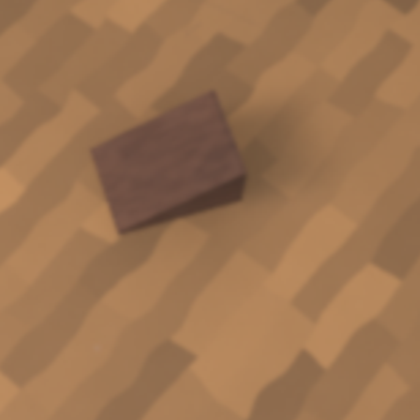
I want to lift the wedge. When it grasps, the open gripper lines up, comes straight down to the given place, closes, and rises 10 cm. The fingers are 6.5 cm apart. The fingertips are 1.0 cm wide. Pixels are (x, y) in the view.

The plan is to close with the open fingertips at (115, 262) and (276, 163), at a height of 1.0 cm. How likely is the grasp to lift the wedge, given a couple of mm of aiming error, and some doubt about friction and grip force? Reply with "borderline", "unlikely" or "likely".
unlikely
